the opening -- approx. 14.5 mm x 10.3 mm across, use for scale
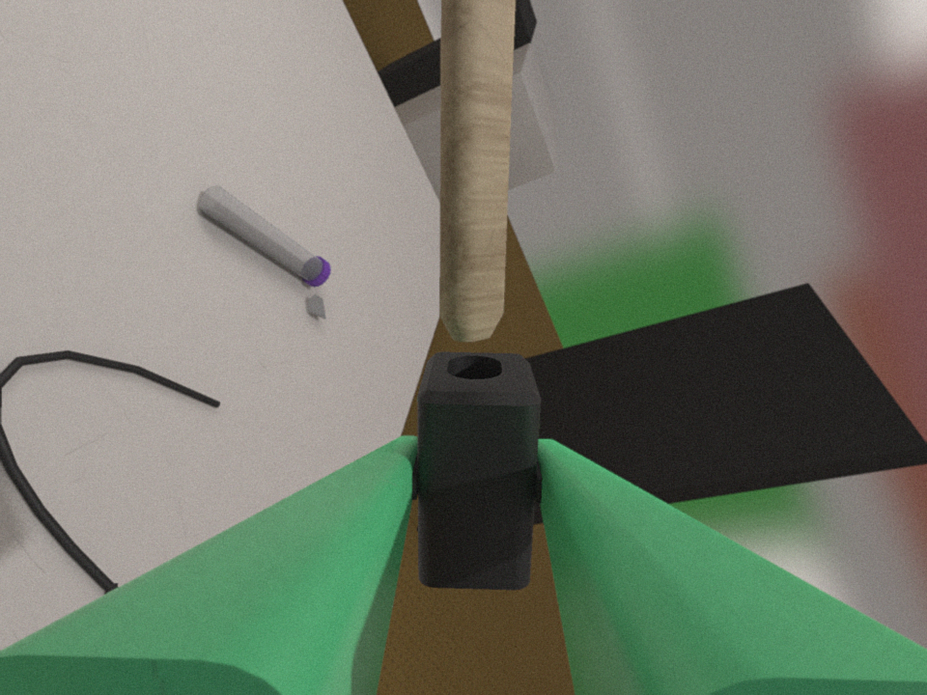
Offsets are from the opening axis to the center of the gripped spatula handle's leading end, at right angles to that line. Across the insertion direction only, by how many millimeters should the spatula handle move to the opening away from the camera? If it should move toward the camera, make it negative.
+11.9 mm
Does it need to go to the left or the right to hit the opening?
right
